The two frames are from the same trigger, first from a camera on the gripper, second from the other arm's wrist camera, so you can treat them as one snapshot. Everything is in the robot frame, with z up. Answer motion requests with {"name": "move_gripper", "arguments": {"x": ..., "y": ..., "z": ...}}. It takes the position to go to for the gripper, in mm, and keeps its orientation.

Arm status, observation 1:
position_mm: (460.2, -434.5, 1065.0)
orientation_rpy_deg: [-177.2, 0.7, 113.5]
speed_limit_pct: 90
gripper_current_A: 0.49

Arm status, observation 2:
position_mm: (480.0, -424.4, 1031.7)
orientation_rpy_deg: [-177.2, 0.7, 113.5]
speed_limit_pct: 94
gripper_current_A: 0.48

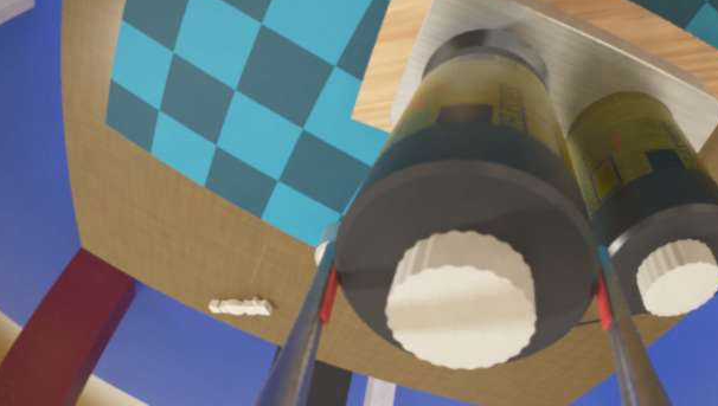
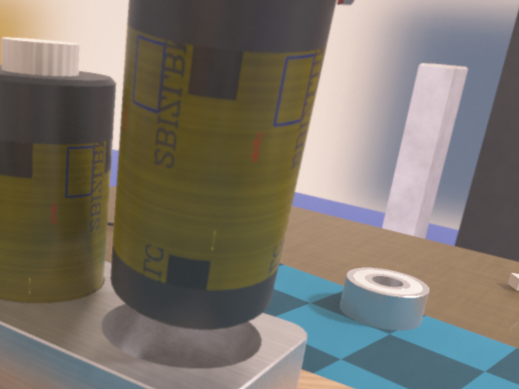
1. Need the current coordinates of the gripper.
(480.0, -424.4, 1031.7)
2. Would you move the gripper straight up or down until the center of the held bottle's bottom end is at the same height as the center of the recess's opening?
{"name": "move_gripper", "arguments": {"x": 480.0, "y": -424.4, "z": 1013.7}}
